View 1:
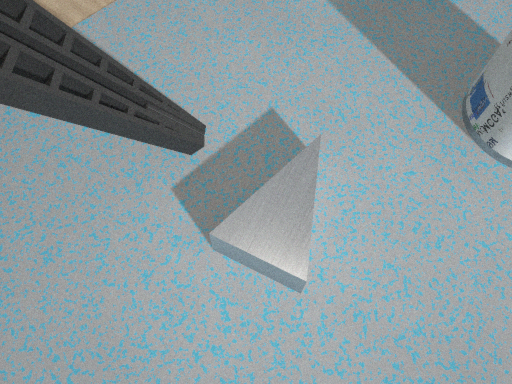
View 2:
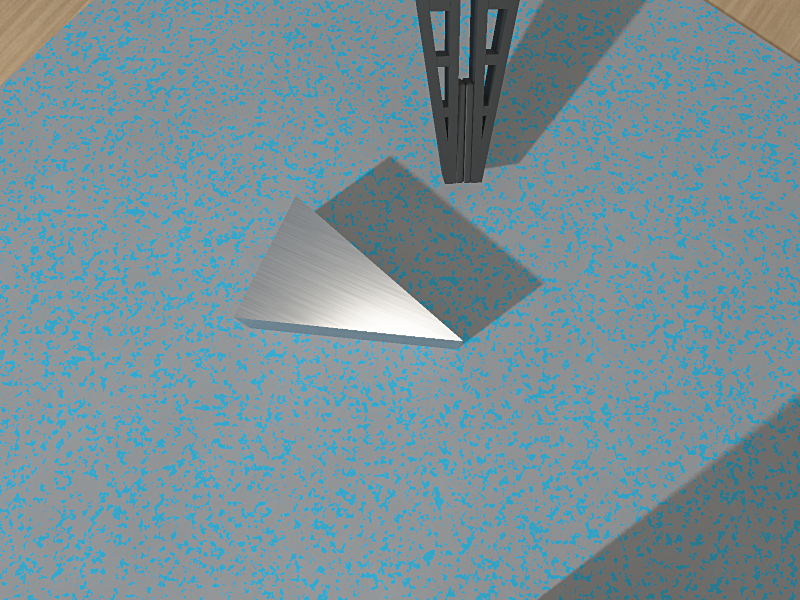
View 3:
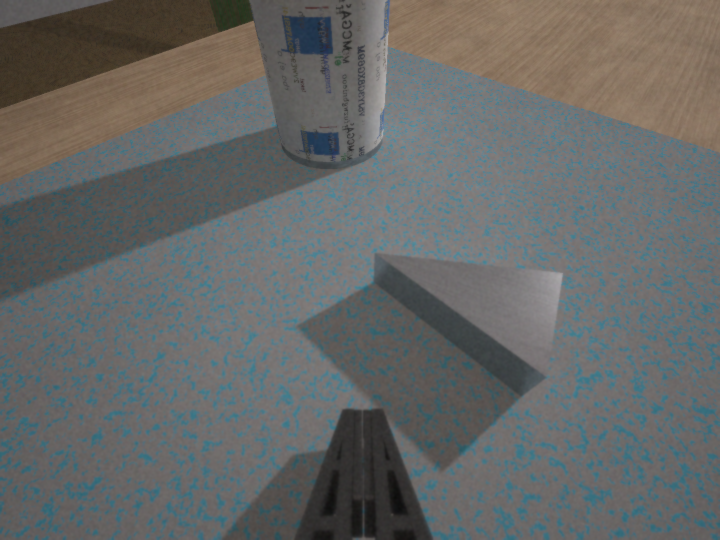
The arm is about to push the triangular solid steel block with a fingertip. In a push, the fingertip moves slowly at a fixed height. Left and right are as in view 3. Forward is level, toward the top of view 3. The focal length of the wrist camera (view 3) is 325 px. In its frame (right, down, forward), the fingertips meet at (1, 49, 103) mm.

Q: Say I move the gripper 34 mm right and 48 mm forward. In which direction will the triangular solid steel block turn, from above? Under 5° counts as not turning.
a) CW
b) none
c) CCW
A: a
